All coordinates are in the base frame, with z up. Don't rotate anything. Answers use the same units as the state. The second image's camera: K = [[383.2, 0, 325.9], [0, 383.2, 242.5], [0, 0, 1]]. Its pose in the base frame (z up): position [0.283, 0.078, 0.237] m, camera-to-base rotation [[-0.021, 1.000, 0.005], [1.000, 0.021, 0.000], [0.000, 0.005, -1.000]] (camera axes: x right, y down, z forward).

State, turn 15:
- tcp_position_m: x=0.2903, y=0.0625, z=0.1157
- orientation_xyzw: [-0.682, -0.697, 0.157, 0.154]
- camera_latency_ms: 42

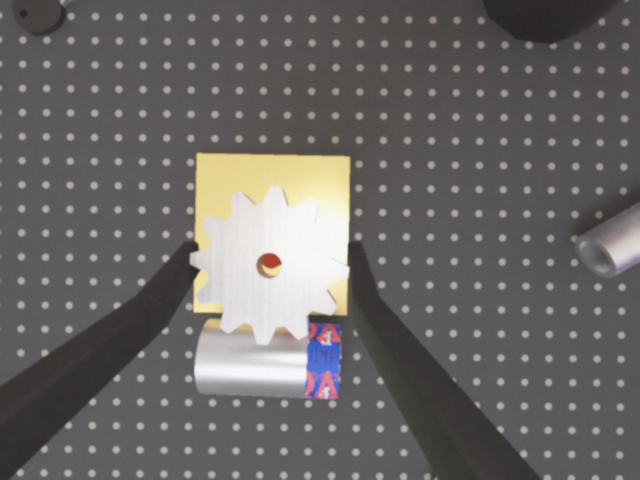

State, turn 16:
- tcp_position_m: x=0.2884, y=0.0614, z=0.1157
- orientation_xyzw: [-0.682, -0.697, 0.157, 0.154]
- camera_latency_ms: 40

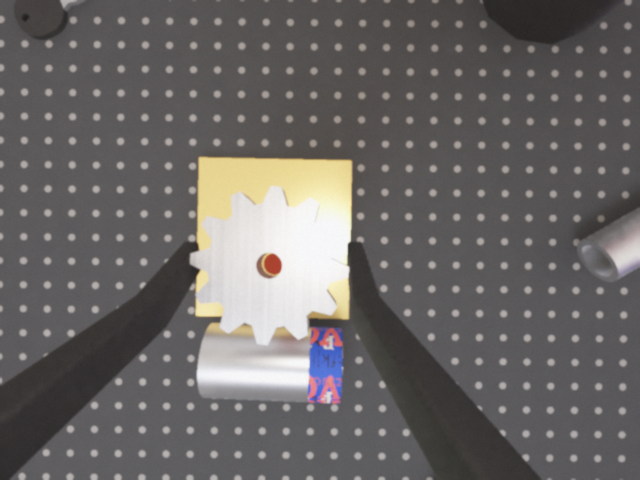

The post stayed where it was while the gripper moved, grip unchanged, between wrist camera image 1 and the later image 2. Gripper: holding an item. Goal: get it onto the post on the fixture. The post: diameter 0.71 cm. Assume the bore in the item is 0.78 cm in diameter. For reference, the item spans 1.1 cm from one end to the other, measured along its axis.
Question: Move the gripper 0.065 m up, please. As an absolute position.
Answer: x=0.2884, y=0.0614, z=0.1807
